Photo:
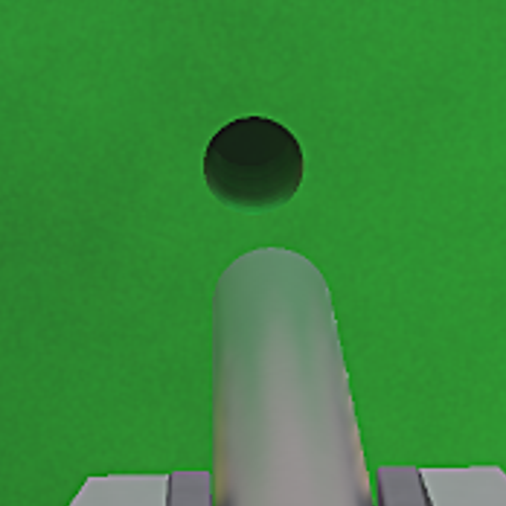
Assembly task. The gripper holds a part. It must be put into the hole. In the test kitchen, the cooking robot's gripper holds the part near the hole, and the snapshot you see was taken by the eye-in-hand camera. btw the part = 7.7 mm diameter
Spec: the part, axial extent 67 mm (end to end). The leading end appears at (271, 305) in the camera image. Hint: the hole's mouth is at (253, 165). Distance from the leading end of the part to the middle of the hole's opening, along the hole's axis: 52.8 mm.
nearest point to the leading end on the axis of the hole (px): (269, 334)
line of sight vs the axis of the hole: 12°
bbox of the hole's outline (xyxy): [203, 116, 303, 214]
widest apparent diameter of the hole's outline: 100 px
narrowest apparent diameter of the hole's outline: 97 px
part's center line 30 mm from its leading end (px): (288, 470)
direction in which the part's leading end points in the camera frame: [0.00, -0.15, 0.99]

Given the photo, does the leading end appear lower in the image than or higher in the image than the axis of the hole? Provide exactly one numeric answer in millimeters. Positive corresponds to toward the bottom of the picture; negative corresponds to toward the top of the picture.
-2.0

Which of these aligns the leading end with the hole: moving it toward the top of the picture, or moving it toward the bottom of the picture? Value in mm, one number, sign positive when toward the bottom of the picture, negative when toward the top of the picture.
2.0
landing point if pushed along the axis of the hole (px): (254, 144)
